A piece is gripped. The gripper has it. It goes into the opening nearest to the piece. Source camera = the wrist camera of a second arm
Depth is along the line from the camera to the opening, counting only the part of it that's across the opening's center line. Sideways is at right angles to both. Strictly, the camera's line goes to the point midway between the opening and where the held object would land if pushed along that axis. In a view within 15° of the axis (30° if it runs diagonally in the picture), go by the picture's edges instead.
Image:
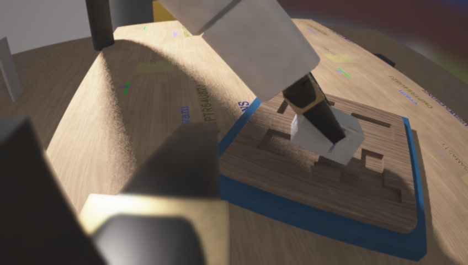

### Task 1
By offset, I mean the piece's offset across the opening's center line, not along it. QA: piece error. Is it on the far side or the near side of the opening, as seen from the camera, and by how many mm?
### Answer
Near side, 7.5 mm
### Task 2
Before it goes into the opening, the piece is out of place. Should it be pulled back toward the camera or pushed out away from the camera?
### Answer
Pushed out
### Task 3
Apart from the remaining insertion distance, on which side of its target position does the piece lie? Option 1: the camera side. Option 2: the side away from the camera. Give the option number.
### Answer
1
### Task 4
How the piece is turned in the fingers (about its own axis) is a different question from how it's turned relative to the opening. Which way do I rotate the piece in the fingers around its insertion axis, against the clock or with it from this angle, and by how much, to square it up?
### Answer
Against the clock, 7.3°
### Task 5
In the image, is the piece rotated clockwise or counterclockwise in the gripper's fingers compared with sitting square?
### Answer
clockwise
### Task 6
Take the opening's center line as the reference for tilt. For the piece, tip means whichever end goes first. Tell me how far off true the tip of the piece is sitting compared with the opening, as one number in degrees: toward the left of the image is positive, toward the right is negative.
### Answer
14.1°
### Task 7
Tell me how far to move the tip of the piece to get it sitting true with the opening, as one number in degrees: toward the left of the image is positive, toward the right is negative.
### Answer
-14.1°
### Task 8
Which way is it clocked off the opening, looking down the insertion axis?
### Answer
Counterclockwise
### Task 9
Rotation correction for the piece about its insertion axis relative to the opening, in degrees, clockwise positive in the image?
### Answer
+12.5
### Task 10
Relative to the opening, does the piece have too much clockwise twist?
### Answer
No.
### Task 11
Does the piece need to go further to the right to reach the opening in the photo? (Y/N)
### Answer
N
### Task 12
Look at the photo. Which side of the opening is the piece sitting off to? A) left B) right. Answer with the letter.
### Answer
B
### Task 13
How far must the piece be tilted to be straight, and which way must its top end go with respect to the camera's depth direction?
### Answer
7.8 degrees, top end toward the camera
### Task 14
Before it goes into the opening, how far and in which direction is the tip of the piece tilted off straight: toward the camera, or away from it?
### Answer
7.8° toward the camera
